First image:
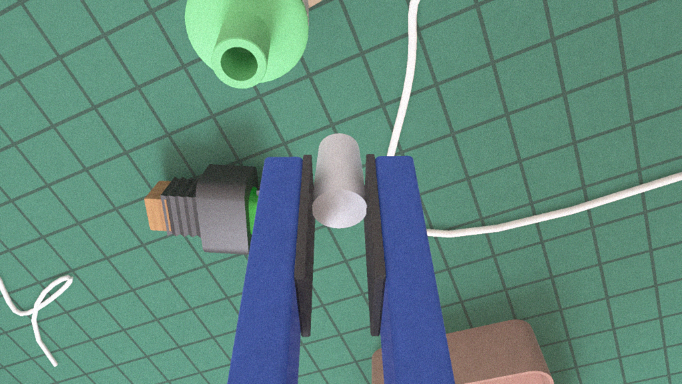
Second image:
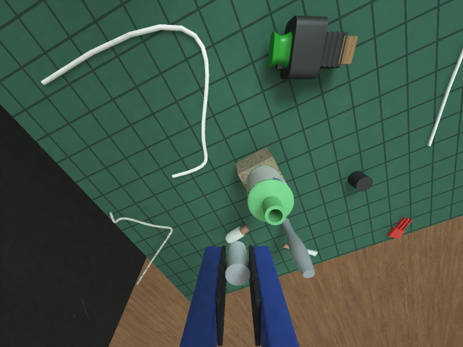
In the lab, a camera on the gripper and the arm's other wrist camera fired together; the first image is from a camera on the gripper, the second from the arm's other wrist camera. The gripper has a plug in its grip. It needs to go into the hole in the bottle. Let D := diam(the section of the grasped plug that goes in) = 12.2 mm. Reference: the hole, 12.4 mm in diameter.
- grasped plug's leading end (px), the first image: (338,149)
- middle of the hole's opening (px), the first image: (239,64)
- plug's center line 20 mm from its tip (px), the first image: (339,202)
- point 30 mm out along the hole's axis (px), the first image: (228,111)
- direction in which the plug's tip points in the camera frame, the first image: [-0.01, -0.69, 0.72]
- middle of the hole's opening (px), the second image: (275,215)
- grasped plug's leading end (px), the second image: (237,248)
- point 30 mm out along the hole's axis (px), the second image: (282,235)
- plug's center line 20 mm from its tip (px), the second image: (237,271)
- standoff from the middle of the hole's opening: 48 mm
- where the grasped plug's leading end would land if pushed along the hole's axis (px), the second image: (239,213)
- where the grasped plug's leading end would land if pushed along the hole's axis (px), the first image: (331,66)
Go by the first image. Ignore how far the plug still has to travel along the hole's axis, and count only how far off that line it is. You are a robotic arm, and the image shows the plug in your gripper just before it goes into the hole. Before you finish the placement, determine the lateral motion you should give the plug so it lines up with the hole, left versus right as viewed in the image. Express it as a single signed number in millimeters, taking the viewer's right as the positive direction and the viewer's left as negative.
-31 mm
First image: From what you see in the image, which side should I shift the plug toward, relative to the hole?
The left
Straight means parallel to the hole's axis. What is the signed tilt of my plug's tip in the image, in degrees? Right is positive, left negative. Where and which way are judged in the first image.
2°
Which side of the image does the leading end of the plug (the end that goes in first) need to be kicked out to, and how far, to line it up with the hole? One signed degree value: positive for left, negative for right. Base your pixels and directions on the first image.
2°
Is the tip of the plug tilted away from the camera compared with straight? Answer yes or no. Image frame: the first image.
no
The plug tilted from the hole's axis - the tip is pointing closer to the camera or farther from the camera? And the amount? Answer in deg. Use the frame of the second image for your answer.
farther, 2°
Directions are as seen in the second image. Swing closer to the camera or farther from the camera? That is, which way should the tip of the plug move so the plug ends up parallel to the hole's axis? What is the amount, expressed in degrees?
closer, 2°
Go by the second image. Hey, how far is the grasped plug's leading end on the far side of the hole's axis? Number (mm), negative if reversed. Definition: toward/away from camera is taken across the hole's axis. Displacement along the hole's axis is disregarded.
-6
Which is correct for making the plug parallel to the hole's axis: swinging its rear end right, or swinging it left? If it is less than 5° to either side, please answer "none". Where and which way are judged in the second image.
none
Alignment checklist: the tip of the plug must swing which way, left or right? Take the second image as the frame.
right
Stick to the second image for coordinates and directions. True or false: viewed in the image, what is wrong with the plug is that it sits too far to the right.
False
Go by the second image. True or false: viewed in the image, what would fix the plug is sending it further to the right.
True
